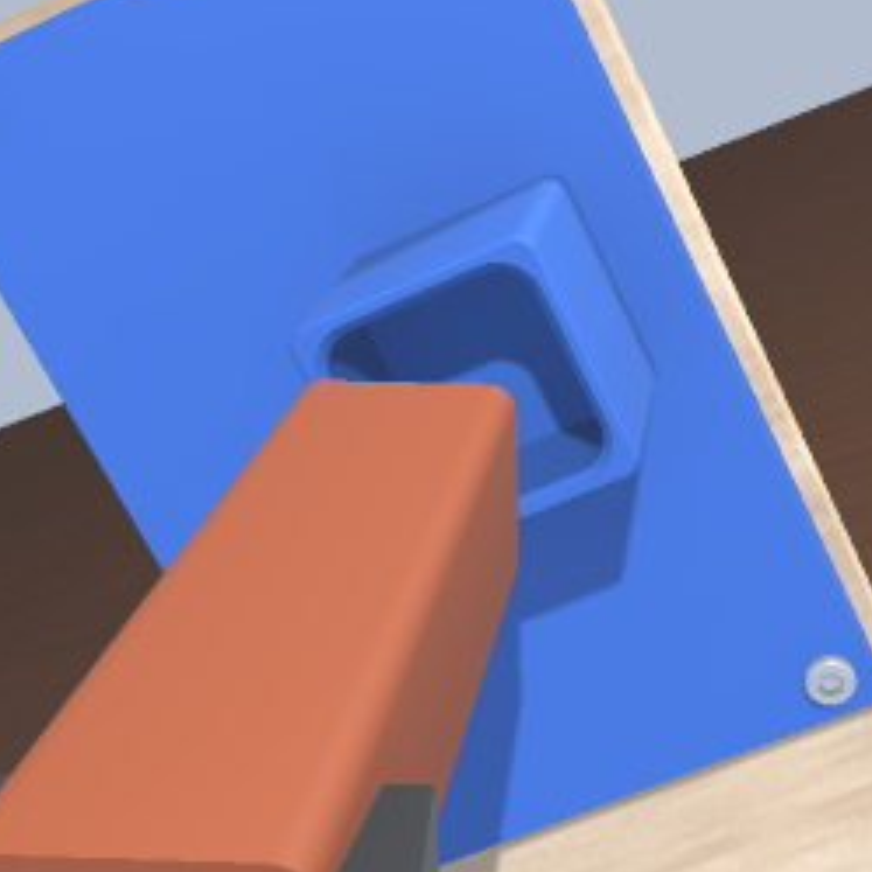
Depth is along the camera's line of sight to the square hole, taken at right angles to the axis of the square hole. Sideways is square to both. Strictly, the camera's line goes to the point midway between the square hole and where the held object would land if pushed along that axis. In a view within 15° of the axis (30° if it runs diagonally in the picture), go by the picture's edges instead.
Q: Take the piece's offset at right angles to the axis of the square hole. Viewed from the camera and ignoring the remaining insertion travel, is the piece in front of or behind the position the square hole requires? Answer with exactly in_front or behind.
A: behind
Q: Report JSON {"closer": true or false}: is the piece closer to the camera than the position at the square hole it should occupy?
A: {"closer": false}
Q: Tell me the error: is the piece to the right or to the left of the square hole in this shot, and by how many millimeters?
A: To the left, 1.3 millimeters
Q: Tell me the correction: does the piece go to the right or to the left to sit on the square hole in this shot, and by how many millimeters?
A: To the right, 1.3 millimeters
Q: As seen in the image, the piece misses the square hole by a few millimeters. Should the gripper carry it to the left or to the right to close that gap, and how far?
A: To the right, 1.3 mm
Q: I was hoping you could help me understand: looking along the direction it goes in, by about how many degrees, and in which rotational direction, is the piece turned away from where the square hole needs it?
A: 25° clockwise
